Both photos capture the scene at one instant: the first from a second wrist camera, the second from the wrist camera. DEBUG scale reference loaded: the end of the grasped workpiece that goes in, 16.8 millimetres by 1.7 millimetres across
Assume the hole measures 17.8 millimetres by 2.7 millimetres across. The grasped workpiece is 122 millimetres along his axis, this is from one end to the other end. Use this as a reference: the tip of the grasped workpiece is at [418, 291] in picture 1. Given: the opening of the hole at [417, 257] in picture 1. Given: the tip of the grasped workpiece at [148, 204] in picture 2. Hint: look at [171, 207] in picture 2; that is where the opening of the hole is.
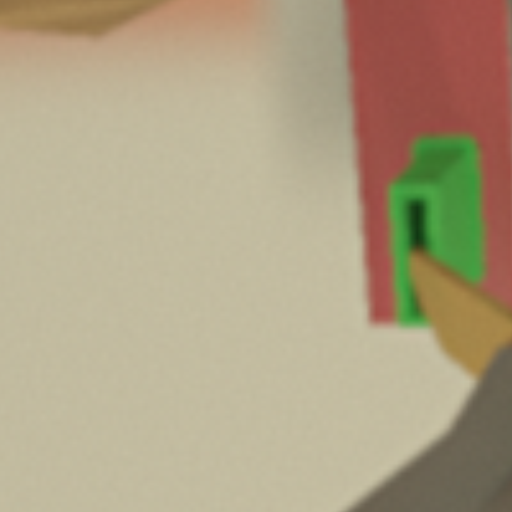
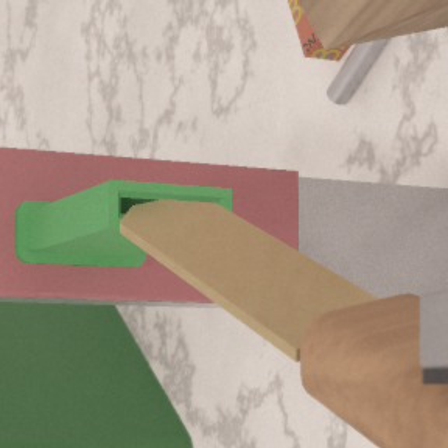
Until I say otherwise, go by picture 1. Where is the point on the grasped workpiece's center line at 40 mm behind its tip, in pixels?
[492, 346]
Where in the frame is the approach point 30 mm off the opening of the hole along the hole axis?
[388, 300]
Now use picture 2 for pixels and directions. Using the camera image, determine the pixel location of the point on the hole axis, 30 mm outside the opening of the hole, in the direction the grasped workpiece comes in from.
[261, 180]
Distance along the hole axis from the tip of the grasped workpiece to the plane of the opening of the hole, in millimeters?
1.8 mm
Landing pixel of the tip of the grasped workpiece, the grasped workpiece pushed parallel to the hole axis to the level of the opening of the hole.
[143, 206]
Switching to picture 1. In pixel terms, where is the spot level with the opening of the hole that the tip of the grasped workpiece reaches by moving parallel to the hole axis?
[420, 288]
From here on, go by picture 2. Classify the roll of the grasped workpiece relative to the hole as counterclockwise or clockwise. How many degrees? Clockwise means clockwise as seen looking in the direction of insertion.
Counterclockwise, 14.1 degrees
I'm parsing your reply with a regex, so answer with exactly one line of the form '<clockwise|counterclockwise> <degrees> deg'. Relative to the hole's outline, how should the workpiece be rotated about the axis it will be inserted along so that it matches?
clockwise 14.1 deg
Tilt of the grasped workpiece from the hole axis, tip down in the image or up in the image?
Up
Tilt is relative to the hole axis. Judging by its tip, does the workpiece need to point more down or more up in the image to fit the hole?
down
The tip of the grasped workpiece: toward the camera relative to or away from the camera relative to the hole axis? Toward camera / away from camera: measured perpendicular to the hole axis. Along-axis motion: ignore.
Toward
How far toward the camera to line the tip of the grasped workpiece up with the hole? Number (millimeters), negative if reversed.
-4.9
